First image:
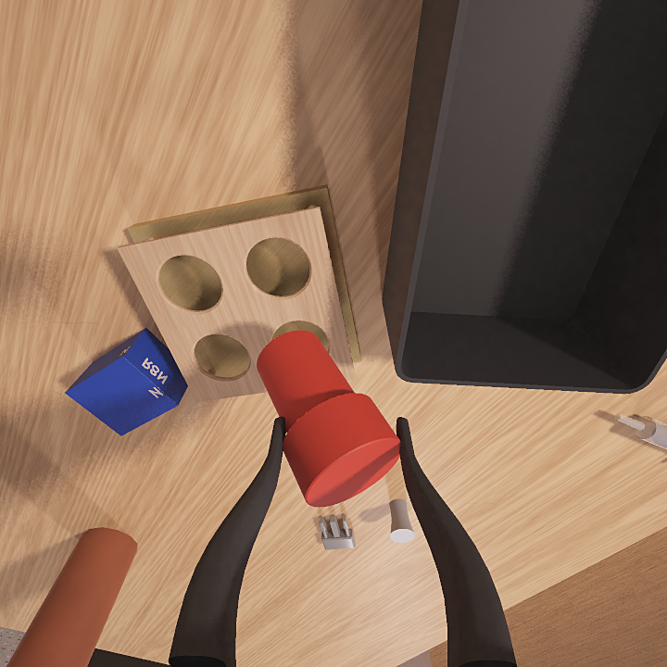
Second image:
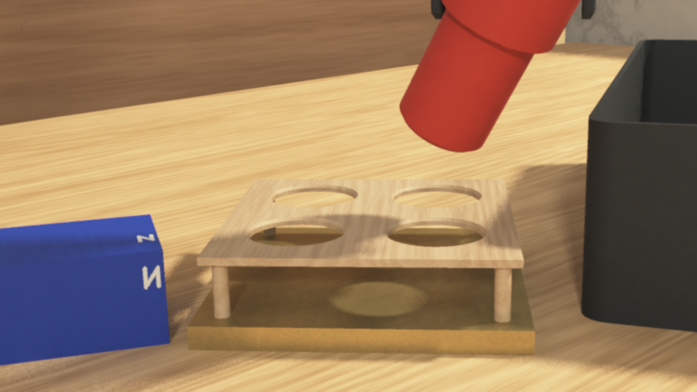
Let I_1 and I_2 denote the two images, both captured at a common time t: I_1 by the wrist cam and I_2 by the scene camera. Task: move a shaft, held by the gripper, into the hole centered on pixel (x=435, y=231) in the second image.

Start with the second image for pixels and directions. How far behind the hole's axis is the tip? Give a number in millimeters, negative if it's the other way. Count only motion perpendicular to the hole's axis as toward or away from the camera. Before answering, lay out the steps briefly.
The second image: tip at (439, 127), hole at (435, 231)
The first image: tip at (287, 353), hole at (300, 346)
Let g be the gap along the axis, d the offset away from the second image's camera, and s the offset to the right in the second image
s ≈ 1.4 mm
In the second image it looks 34.1 mm out along the axis: 0.96 g + 0.29 d = 34.1
In the first image it looks 4.2 mm out along the axis: 0.57 g - 0.76 d - 0.3 s = 4.2
Solving: g = 30.5 mm, d = 16.8 mm
Answer: 16.8
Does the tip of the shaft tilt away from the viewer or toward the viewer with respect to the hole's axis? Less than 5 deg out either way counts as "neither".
away
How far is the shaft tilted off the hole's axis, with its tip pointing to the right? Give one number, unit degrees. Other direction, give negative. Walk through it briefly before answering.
Tip at (439, 127)
30 mm back along its center line: (480, 50)
If it were straight, that would be at (439, 34)
The difference has a component of 39.9 px to the right
At about 3.19 px/mm, that's 39.9 / 3.19 = 12.5 mm
Its back end leans asin(12.5 / 30) = 25° that way, so its tip points to the left
Answer: -25
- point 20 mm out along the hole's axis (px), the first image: (296, 368)
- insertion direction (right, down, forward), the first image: [0.02, -0.54, 0.84]
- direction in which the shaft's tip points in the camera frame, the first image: [-0.45, -0.64, 0.62]
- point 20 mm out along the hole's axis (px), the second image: (435, 170)
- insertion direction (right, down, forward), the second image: [0.02, 0.97, 0.25]
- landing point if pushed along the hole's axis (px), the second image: (439, 216)
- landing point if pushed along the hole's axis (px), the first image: (294, 319)
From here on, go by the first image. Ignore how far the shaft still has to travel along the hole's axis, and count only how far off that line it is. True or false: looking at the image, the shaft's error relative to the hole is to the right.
False
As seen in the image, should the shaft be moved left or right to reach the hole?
Right
